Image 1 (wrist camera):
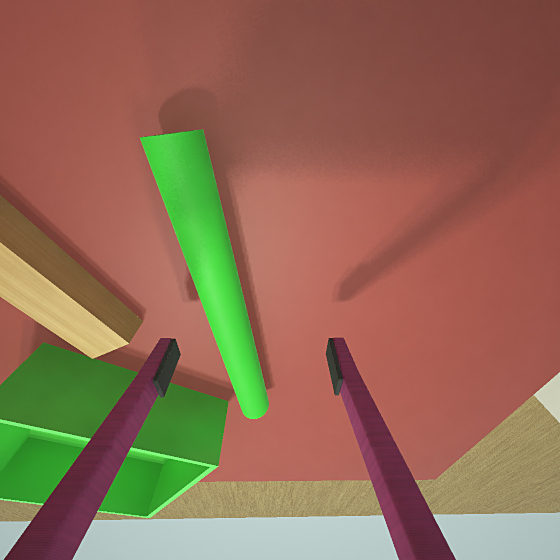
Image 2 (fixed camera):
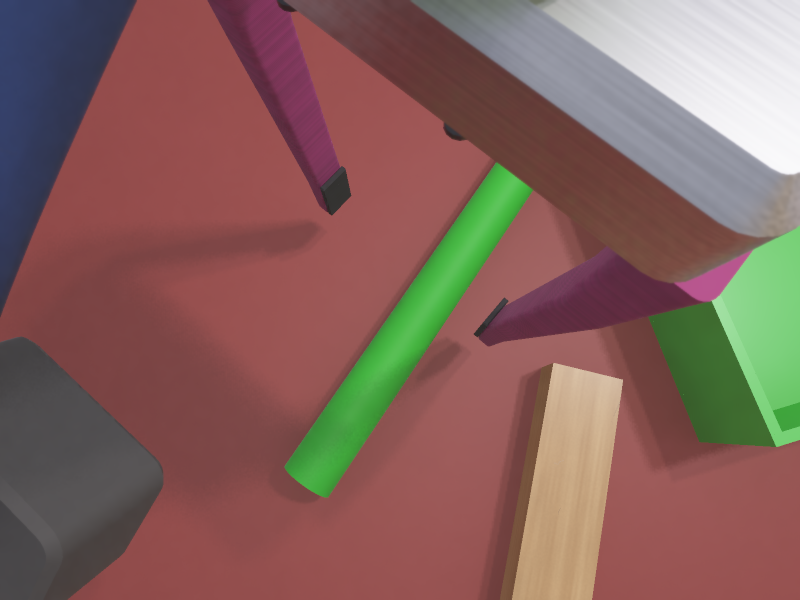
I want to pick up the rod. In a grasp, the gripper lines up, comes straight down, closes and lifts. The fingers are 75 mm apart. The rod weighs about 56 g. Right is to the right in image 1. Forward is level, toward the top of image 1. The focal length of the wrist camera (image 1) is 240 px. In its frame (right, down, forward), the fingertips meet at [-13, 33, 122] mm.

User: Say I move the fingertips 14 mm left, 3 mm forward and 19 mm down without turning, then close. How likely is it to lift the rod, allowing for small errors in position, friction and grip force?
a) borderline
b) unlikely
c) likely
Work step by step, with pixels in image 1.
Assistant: Open fingertips: [163, 317] and [297, 317]
Their height above the table: 8 mm
Way in: clear.
The fingers overlap it by 13 mm from their tips.
Width at the pads: 21 mm
Once gripped, the pads press on it about 5° from head-on.
Weight: about 56 g
Center of mass: [229, 320], 0 mm horizontally from the middle of where it's gripped
The pads can hold that.
Answer: c
